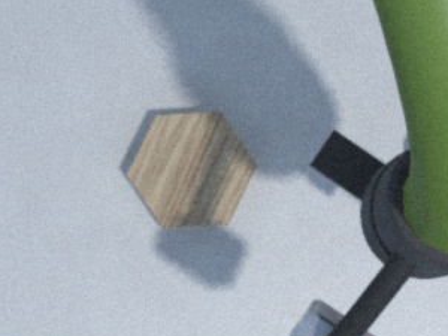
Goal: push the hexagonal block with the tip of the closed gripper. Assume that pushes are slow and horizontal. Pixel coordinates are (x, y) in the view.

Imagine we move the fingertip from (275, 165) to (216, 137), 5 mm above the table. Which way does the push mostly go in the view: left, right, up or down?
left

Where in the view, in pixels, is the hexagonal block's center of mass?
(192, 170)

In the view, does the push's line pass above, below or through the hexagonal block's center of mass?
Above it

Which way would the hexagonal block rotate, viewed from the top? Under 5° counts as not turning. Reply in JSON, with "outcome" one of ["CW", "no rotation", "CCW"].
{"outcome": "CCW"}
